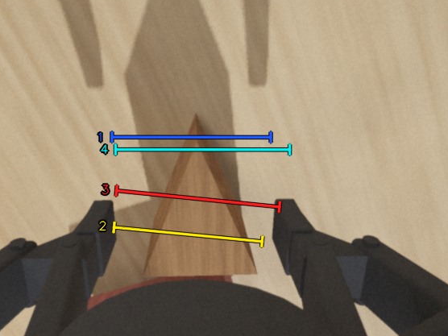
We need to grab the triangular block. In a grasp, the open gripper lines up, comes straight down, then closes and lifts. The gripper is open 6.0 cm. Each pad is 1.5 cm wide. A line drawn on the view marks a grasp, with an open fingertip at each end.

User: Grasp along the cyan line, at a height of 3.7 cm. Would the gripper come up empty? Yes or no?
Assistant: No
